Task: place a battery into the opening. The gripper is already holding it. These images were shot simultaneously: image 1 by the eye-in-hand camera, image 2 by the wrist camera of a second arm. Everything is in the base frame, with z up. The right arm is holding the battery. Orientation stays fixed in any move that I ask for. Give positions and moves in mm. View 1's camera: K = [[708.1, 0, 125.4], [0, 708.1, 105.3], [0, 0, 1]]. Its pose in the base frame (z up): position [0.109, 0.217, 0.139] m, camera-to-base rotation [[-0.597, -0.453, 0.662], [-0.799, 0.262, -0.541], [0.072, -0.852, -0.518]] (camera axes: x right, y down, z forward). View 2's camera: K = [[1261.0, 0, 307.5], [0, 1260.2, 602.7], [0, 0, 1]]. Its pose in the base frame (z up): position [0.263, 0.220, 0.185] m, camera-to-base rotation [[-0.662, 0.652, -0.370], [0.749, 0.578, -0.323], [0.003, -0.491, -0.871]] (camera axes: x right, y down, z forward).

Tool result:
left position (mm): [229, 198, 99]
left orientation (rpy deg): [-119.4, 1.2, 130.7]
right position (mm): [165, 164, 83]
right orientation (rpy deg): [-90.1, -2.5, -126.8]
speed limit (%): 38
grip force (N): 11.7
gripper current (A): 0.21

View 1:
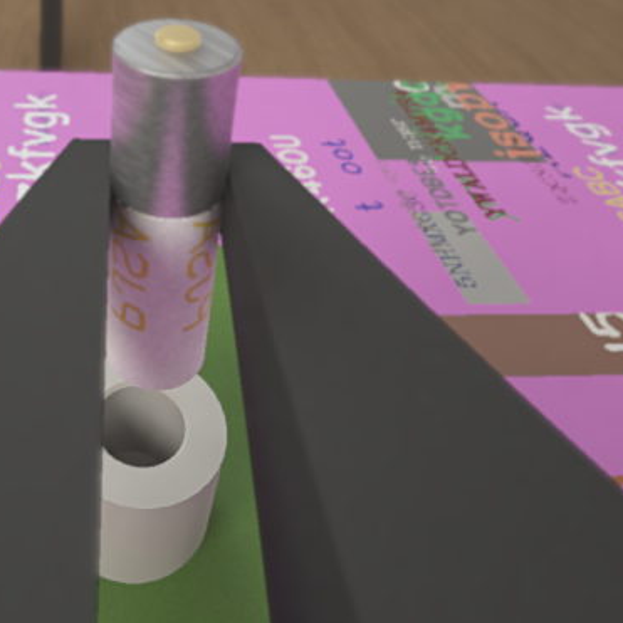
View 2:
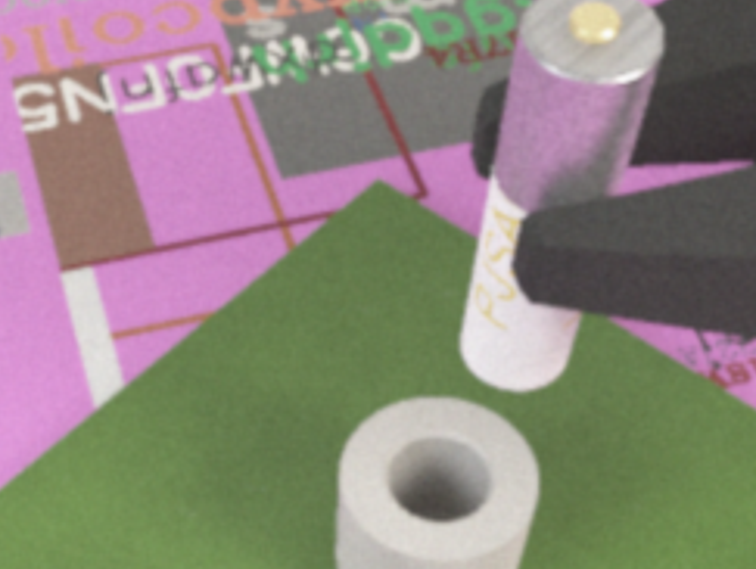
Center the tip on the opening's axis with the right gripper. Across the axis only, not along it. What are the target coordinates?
[171, 159, 83]
